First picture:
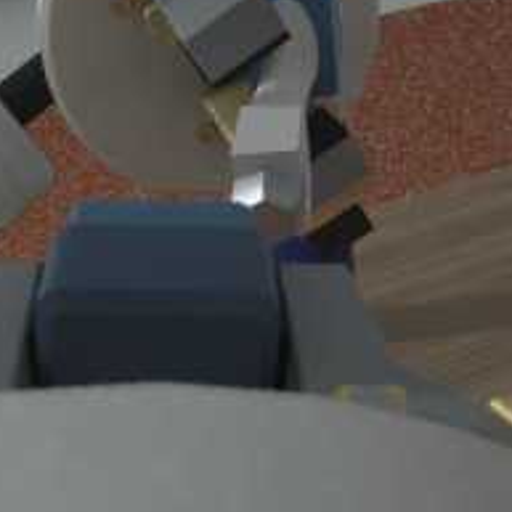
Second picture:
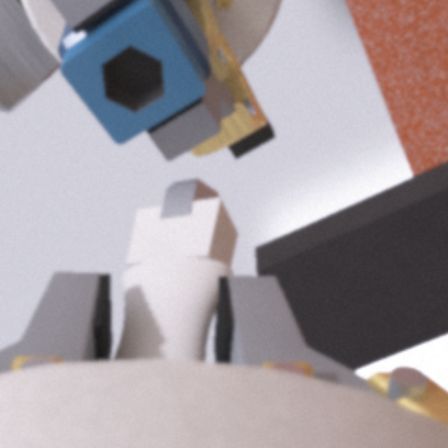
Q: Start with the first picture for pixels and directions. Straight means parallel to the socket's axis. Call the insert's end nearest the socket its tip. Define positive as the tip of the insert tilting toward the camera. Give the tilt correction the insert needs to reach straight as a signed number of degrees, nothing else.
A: 16

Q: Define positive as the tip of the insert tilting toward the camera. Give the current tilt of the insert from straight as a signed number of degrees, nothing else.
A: -16

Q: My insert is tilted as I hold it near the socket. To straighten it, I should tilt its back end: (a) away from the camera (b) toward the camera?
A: a

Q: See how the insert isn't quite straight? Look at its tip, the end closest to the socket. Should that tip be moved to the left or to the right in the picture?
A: Right

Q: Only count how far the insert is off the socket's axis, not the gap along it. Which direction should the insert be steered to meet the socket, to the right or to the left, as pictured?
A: It should be steered to the left.

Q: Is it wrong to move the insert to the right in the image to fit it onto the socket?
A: Yes

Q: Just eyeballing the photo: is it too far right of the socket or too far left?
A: It's too far right.

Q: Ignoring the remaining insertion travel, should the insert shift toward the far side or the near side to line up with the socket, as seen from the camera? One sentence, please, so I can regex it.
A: It should shift toward the near side.

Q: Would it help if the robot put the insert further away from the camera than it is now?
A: No
